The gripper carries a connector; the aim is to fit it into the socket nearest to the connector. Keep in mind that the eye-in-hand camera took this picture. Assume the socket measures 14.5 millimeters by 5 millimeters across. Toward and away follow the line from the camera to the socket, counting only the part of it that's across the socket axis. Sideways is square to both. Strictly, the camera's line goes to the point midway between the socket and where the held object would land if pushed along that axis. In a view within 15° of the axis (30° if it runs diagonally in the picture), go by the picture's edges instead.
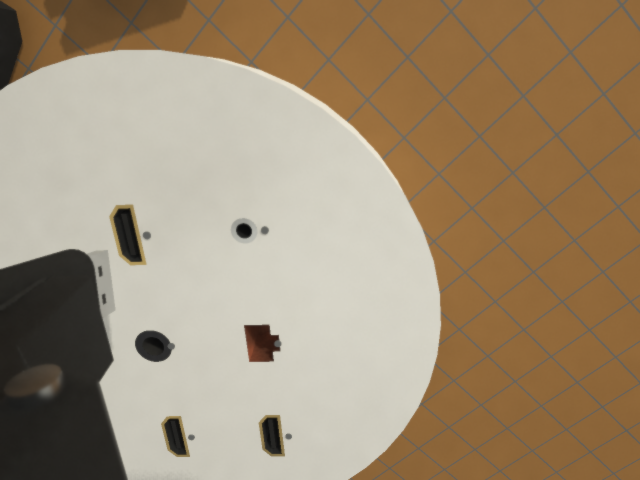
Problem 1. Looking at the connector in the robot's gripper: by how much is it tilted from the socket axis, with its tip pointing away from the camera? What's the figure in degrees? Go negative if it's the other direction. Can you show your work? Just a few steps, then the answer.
If it were straight, the connector would be seen about 39° from end-on
It's seen about 32° from end-on
Its tail end leans 39 - 32 = 7° towards the camera, so its tip points away from the camera
Answer: 7

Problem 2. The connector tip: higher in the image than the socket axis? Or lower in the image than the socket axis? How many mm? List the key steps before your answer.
Tip at [102, 280], socket at [127, 235]
Gap along the axis ≈ 14.5 mm
Pushed straight in, it lands at [132, 255]
Its miss has a component of 18.8 px down in the image
Scale that way ≈ 4.06 px/mm
Offset = 18.8 / 4.06 = 4.6 mm
Answer: lower, 4.6 mm

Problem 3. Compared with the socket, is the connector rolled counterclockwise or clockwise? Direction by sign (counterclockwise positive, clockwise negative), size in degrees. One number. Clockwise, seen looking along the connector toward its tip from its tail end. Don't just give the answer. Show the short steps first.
Across its tip, its midline runs from [98, 250] to [106, 310]
Matched to the socket, that would run from [98, 250] to [106, 310]
So it's rolled about 0°
Answer: 0

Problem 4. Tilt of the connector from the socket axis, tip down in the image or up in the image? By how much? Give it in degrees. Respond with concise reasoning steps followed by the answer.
Tip at [102, 280]
10 mm back along its center line: [76, 293]
If it were straight, that would be at [76, 302]
The difference has a component of 7.7 px up in the image
At about 5.1 px/mm, that's 7.7 / 5.1 = 1.5 mm
Its tail end leans asin(1.5 / 10) = 9° that way, so its tip points down in the image
Answer: down, 9°

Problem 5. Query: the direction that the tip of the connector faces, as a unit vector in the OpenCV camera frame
[0.03, -0.16, 0.99]

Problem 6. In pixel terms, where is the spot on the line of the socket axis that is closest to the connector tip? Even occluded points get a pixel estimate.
[96, 258]

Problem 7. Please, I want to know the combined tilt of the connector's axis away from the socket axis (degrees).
12°
